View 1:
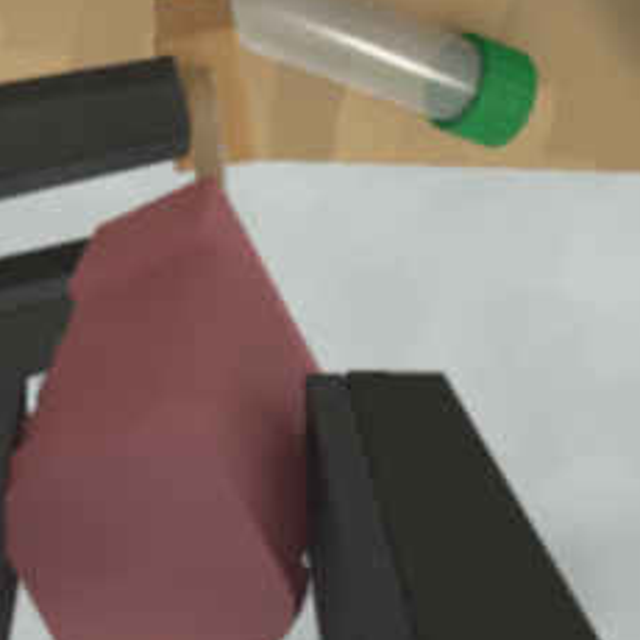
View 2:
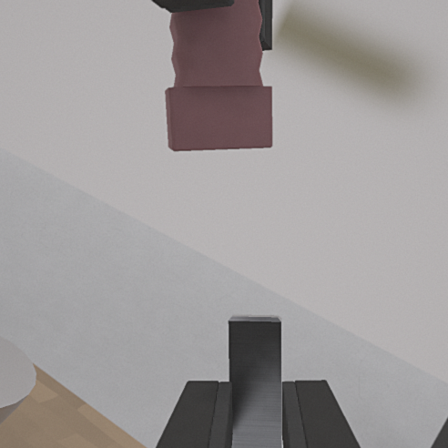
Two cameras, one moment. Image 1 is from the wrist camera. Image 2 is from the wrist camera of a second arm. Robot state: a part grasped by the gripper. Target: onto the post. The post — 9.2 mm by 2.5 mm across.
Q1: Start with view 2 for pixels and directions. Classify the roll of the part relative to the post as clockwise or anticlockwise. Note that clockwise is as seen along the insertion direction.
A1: Anticlockwise

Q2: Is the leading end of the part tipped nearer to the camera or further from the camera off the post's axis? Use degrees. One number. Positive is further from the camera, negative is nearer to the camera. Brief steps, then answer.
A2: If it were straight, the part would be seen about 94° from end-on
It's seen about 87° from end-on
Its rear end leans 94 - 87 = 7° nearer to the camera, so its leading end points further from the camera
Answer: 7

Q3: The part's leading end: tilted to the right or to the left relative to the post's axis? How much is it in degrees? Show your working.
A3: Leading end at [219, 148]
20 mm back along its center line: [214, 20]
If it were straight, that would be at [217, 24]
The difference has a component of 2.3 px to the left
At about 6.19 px/mm, that's 2.3 / 6.19 = 0.4 mm
Its rear end leans asin(0.4 / 20) = 1° that way, so its leading end points to the right
Answer: Right, 1°

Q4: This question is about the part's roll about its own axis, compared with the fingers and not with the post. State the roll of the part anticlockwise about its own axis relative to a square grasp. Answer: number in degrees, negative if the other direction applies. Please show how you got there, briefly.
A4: Across its leading end, its midline runs from [170, 150] to [266, 146]
Square in the fingers, that would run from [174, 148] to [266, 147]
So it's rolled about 28° anticlockwise
Answer: 28

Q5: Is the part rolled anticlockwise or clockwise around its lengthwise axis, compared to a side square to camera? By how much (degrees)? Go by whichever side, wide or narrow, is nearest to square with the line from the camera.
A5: Anticlockwise, 10°

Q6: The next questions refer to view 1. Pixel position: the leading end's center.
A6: [208, 302]

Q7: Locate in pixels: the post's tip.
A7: [218, 236]

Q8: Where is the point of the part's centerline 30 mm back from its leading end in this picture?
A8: [148, 545]

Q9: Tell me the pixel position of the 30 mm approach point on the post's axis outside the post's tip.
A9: [233, 387]

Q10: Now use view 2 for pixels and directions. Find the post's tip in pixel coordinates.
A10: [255, 315]

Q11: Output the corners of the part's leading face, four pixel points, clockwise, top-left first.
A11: [168, 148], [259, 145], [273, 147], [172, 151]

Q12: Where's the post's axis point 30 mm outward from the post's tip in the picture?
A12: [254, 141]

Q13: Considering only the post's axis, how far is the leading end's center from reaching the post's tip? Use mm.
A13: 28.9 mm

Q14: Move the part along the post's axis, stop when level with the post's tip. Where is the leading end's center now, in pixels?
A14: [221, 316]

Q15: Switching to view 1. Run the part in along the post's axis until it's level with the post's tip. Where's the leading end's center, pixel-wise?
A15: [199, 174]

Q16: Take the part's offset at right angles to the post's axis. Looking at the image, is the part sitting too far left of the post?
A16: Yes
